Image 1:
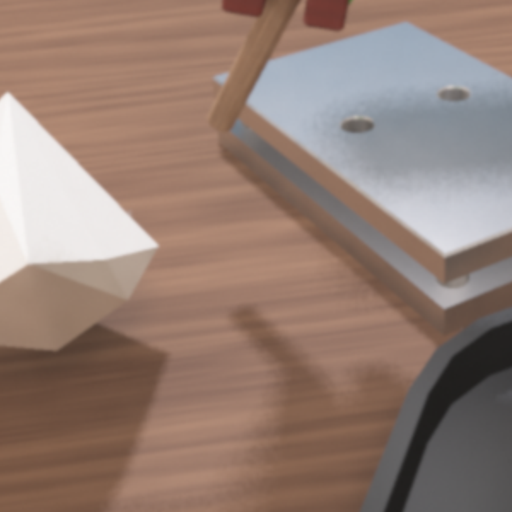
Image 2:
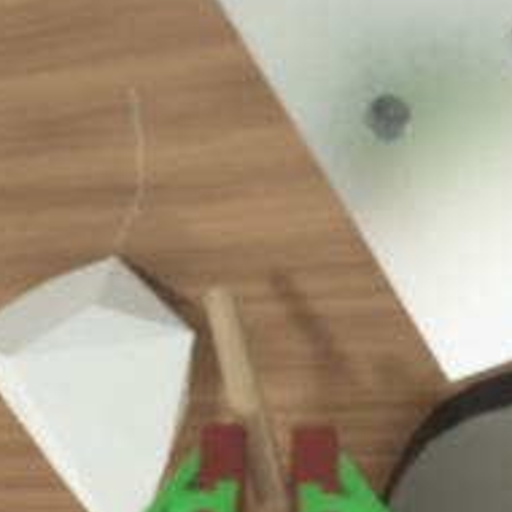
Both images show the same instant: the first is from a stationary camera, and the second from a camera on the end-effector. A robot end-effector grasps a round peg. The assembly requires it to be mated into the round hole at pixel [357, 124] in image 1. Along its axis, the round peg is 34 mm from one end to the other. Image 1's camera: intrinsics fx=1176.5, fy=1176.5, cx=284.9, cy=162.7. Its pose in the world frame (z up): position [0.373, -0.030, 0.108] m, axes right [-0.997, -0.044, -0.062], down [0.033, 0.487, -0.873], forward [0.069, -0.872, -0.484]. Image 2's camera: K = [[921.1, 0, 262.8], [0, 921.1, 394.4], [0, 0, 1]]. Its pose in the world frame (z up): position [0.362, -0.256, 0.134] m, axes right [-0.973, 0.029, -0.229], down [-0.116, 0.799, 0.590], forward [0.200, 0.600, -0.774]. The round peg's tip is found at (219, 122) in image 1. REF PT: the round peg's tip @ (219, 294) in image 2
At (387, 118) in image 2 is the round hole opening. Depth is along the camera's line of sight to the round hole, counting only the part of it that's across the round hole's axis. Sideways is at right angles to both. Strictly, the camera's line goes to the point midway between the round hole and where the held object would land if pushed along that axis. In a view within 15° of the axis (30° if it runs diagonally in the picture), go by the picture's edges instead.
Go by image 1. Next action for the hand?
Swing the round peg's tail end 23.2° left and 24.4° to the far side, pivoting on its leading end. Move the round peg 22 mm right and 20 mm to the far side. Then slide it straight in.
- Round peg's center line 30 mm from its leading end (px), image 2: (268, 480)
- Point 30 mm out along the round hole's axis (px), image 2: (352, 218)
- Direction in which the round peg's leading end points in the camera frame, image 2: [-0.23, -0.82, 0.52]
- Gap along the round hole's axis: 12 mm
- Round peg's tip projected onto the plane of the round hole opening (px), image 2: (241, 252)
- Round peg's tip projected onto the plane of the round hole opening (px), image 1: (226, 192)
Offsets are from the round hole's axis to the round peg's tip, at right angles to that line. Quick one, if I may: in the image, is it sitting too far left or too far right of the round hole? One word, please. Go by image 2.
left
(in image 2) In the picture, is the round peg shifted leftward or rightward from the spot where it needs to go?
It's shifted leftward.
